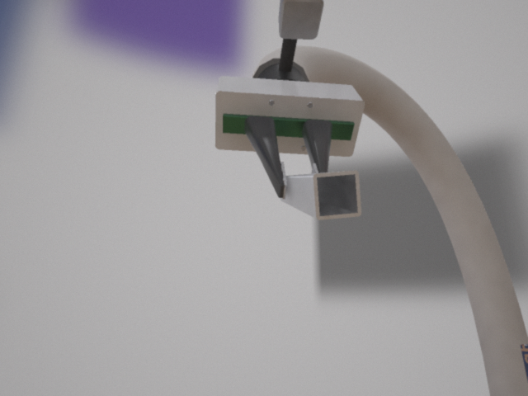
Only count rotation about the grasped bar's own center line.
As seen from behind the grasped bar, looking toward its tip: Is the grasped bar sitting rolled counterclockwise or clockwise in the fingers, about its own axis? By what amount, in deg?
8° clockwise
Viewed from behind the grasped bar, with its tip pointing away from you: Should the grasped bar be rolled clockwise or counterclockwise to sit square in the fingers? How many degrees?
8° counterclockwise
